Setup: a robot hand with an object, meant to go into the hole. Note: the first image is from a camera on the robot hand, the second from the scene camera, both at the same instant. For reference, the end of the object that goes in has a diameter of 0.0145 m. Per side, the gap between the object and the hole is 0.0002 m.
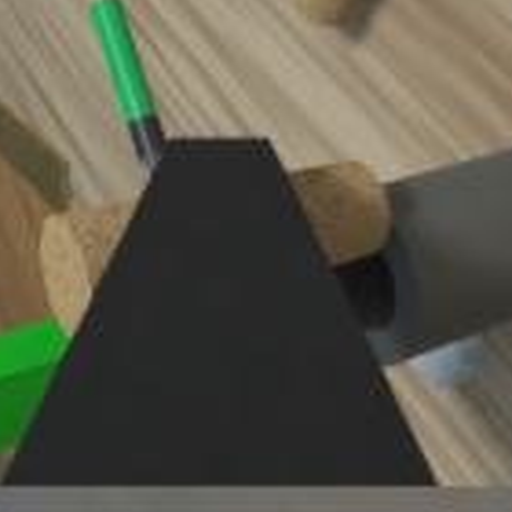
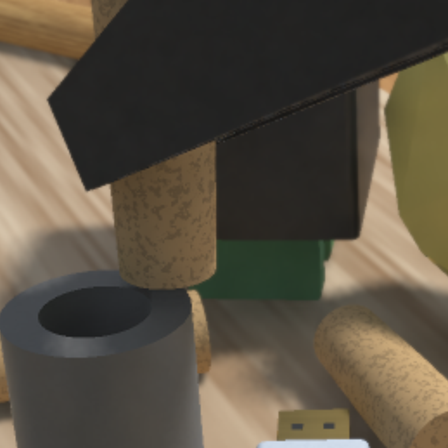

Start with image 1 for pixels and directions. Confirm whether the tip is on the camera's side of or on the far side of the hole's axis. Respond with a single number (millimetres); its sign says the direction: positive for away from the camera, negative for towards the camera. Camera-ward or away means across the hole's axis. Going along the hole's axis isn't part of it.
-7.3
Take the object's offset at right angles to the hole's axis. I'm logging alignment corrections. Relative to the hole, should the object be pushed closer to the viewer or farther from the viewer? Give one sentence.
It should be pushed farther from the viewer.
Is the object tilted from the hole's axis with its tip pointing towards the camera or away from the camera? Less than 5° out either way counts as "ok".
ok
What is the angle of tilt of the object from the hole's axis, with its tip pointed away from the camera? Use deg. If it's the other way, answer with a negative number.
1
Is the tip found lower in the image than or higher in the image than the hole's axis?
higher
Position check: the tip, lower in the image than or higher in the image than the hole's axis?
higher
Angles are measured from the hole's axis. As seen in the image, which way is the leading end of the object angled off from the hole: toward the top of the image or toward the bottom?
bottom
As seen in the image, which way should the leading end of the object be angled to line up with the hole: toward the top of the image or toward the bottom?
top
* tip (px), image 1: [359, 207]
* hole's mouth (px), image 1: [362, 281]
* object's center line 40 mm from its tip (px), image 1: [89, 273]
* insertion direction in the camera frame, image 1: [0.86, -0.23, 0.45]
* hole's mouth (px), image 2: [95, 311]
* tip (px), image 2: [167, 269]
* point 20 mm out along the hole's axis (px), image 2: [77, 167]
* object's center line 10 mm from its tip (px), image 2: [163, 199]
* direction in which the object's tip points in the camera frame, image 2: [0.03, 0.88, 0.47]
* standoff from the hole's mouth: 1.7 mm
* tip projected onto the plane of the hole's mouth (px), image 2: [168, 281]
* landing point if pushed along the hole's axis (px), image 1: [369, 204]
